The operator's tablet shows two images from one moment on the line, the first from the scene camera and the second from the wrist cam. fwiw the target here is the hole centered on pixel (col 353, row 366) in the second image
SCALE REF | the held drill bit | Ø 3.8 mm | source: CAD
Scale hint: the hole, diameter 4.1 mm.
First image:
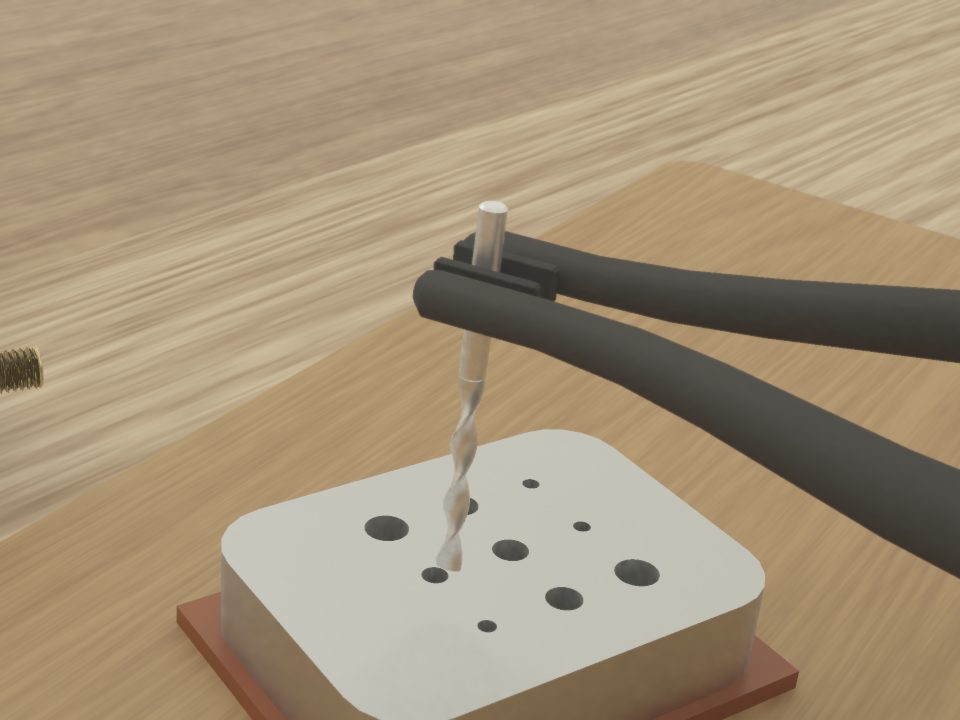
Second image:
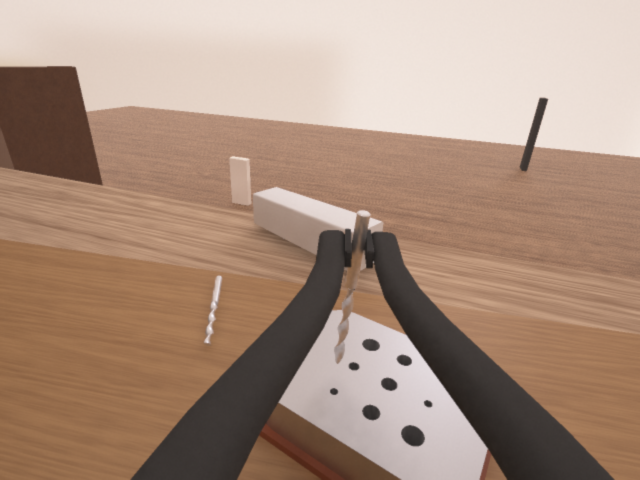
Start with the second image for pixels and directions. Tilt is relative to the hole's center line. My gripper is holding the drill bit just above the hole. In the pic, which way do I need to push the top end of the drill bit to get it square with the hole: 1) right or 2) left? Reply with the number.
2

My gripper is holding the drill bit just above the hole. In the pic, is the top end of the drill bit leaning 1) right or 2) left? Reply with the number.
1

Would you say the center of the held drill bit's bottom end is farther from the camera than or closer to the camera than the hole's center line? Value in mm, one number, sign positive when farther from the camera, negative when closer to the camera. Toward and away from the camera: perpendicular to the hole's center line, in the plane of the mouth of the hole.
-5

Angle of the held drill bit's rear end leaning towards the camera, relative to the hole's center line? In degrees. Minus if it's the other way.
0.1
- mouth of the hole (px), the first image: [434, 575]
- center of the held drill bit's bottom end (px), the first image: [448, 566]
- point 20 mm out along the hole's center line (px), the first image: [444, 461]
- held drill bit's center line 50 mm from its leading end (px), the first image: [489, 239]
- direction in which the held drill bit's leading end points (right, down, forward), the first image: [-0.11, 0.90, 0.42]
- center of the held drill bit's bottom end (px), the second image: [337, 359]
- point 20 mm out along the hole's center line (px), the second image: [358, 322]
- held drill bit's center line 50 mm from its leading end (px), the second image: [361, 228]
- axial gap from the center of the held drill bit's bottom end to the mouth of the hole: 7 mm
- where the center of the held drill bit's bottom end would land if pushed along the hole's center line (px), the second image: [336, 375]
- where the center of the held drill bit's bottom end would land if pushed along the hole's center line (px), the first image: [444, 607]
